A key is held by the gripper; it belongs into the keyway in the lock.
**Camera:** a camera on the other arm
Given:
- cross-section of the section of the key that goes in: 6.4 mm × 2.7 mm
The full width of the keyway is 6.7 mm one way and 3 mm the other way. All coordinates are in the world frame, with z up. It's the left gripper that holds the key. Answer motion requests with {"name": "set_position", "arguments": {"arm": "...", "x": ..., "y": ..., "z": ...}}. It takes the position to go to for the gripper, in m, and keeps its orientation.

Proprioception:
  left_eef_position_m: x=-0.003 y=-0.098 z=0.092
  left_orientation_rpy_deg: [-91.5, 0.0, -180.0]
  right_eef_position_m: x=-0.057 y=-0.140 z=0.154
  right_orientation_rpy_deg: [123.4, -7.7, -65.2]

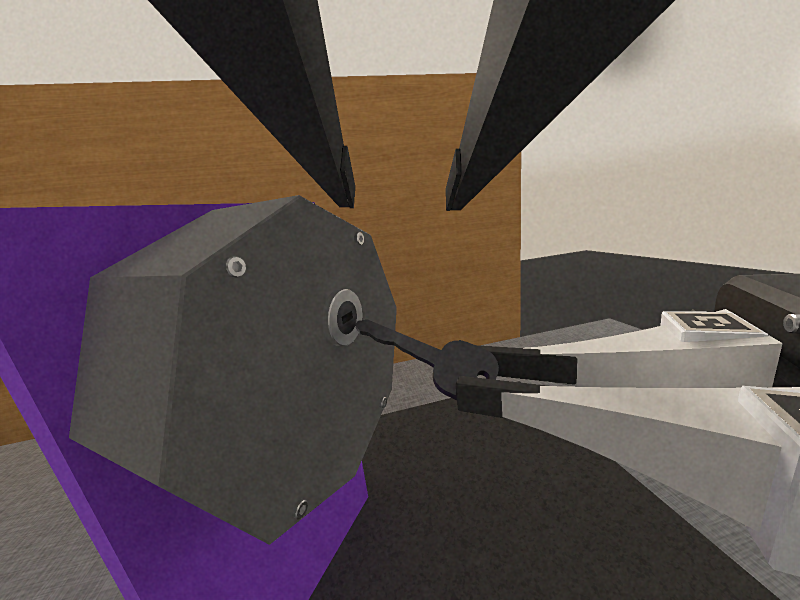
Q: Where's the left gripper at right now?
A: x=-0.003 y=-0.098 z=0.092
